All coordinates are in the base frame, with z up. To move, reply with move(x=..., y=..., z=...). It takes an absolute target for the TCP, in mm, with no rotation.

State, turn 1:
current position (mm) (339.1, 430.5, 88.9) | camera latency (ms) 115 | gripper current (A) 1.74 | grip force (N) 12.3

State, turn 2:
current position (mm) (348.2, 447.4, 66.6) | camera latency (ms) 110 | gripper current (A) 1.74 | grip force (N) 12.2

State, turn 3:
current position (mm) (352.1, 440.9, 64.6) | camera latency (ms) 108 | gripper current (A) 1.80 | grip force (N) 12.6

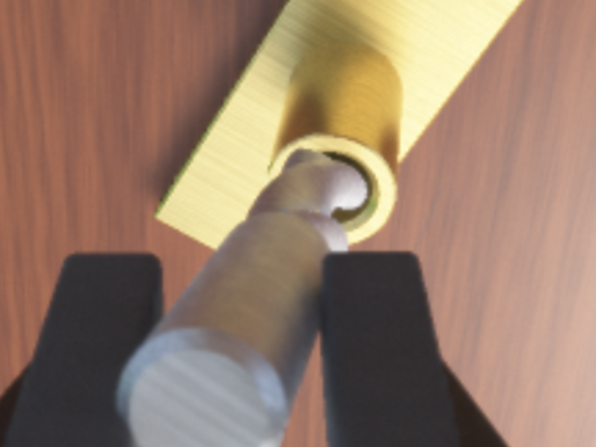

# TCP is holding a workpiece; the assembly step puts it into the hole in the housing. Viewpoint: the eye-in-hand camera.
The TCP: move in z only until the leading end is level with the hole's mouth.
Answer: move(x=352.1, y=440.9, z=58.2)

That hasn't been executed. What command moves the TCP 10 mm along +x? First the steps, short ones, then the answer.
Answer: Now at (352.1, 440.9, 64.6)
Move by (10.0, 0.0, 0.0)
x: 352.1 + 10.0 = 362.1
y: 440.9 + 0.0 = 440.9
z: 64.6 + 0.0 = 64.6
Answer: move(x=362.1, y=440.9, z=64.6)
